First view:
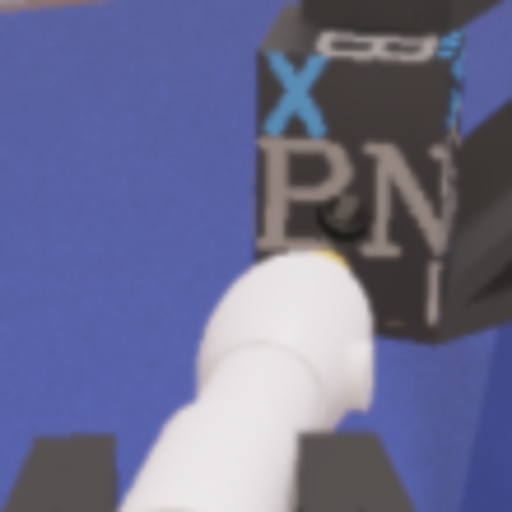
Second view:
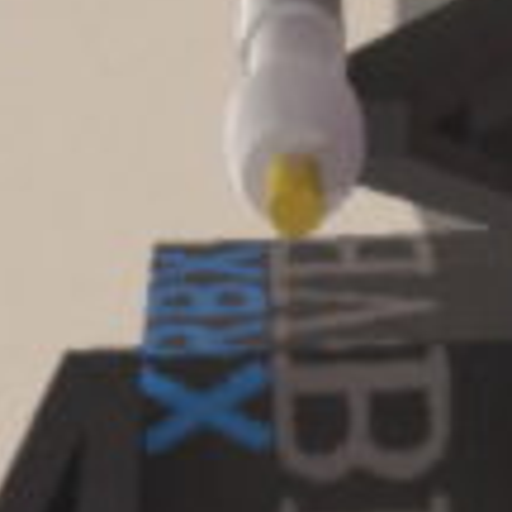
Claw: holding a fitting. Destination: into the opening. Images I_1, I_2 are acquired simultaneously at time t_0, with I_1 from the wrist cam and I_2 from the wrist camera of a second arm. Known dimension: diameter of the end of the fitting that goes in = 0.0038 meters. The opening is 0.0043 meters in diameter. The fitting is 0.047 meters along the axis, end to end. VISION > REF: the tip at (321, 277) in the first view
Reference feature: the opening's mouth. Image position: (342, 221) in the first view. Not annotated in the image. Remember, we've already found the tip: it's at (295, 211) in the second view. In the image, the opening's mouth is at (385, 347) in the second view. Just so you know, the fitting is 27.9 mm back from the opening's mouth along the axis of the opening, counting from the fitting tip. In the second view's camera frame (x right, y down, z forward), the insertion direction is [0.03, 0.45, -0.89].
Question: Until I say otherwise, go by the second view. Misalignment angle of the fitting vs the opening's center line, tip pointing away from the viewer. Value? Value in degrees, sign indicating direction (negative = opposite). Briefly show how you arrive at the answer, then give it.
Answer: Tip at (295, 211)
30 mm back along its center line: (293, 67)
If it were straight, that would be at (291, 79)
The difference has a component of 12.2 px toward the viewer
At about 12.7 px/mm, that's 12.2 / 12.7 = 1.0 mm
Its back end leans asin(1.0 / 30) = 2° that way, so its tip points away from the viewer
So: 2

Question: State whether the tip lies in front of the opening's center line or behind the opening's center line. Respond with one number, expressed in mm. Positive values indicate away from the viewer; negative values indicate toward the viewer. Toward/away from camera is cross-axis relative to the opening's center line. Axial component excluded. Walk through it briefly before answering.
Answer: The second view: tip at (295, 211), opening at (385, 347)
The first view: tip at (321, 277), opening at (342, 221)
Let g be the gap along the axis, d the offset away from the second view's camera, and s the offset to the right in the second view
s ≈ -4.9 mm
In the second view it looks 9.6 mm out along the axis: 0.39 g - 0.92 d - 0.04 s = 9.6
In the first view it looks 0.1 mm across the axis (right is positive): 0.96 d + 0.28 s = 0.1
Solving: g = 27.7 mm, d = 1.5 mm
So: 1.5
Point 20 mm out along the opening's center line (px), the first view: (309, 306)
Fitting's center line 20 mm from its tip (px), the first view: (269, 386)
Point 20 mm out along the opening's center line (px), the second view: (371, 225)
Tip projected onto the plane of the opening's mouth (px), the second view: (301, 378)
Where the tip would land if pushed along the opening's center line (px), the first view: (365, 160)

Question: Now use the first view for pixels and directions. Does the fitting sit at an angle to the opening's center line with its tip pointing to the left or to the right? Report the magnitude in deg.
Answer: 2 deg right
